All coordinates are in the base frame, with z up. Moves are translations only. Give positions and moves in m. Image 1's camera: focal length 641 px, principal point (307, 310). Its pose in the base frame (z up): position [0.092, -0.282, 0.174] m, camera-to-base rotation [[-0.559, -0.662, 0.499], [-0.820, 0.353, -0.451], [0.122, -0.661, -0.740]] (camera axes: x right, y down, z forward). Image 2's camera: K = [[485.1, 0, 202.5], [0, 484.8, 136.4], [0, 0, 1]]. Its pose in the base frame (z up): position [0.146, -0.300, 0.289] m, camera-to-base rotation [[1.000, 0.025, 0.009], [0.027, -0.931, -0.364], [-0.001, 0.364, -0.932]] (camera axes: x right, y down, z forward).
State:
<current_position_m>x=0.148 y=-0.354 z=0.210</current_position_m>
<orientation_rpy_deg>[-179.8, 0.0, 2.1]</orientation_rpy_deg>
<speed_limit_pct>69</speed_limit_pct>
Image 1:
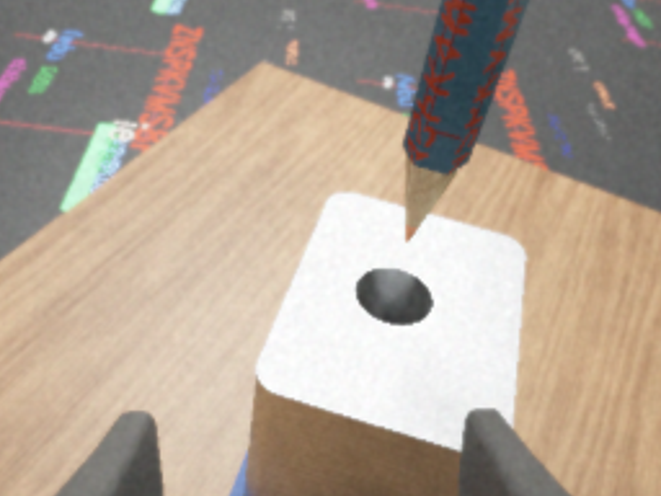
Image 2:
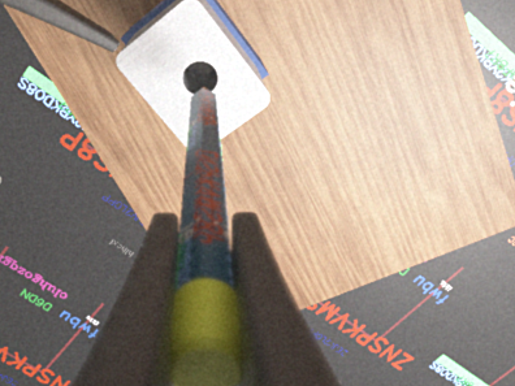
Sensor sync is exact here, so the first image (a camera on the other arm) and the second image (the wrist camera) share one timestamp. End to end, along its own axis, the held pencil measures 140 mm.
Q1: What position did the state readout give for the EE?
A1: x=0.148 y=-0.354 z=0.210

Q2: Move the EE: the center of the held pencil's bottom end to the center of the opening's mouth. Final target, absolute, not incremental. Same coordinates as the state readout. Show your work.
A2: Now at x=0.148 y=-0.354 z=0.210
Move by x=-0.002 y=0.001 z=-0.013
x: 0.148 - 0.002 = 0.146
y: -0.354 + 0.001 = -0.353
z: 0.210 - 0.013 = 0.197
Final answer: x=0.146 y=-0.353 z=0.197
